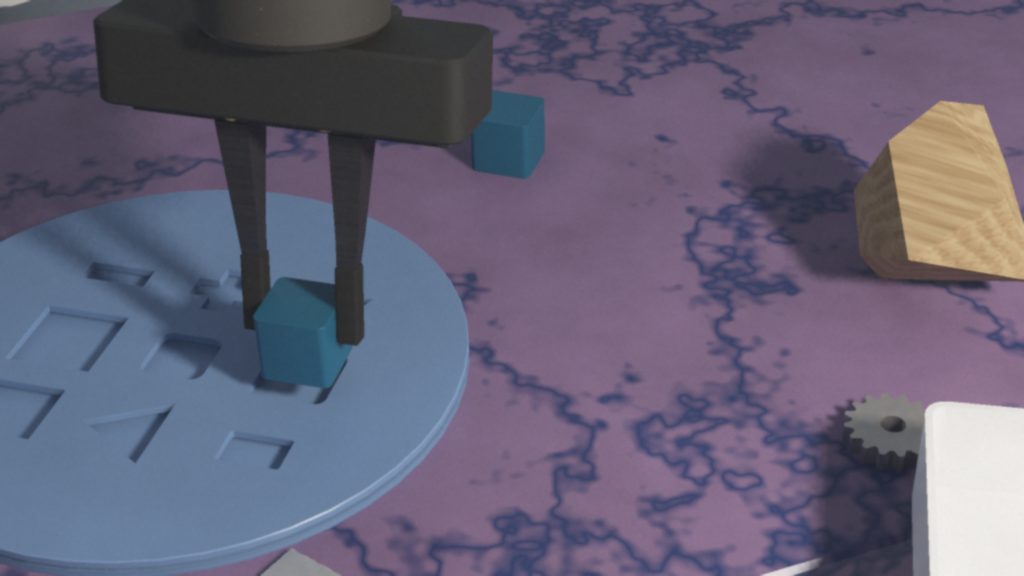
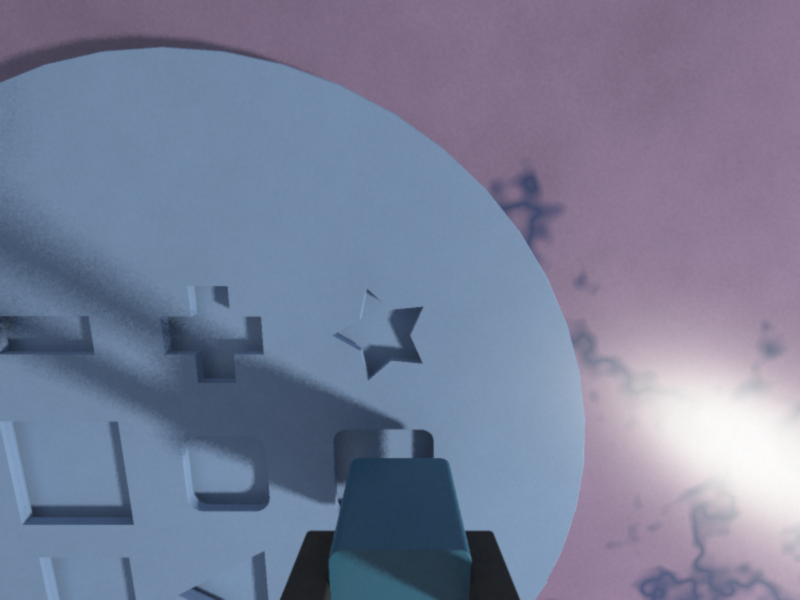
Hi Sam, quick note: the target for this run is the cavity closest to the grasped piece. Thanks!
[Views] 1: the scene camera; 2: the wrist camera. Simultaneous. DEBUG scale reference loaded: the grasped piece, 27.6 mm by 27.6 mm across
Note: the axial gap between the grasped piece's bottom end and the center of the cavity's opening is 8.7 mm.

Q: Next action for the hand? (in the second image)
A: Move the grasped piece 5 mm left and 2 mm towards the camera. Then push it straight in.
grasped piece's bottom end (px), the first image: (307,361)
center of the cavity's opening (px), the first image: (299,374)
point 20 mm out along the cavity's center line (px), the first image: (294,332)
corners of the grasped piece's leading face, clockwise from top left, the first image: (286,334), (354,344), (329,389), (259,378)
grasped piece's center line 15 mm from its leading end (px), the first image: (303,329)
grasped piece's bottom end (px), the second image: (400,502)
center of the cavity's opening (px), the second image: (383,474)
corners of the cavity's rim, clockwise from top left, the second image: (332,429), (434,429), (432,518), (336,518)
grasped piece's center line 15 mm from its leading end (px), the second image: (400,551)
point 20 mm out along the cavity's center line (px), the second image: (379,531)
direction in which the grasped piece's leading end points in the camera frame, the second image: [0.00, -0.17, 0.99]
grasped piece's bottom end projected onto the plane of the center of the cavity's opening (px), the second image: (400,480)
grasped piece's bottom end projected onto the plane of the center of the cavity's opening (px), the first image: (309,379)
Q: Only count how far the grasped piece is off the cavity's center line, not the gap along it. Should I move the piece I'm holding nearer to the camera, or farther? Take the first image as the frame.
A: I should move it farther.
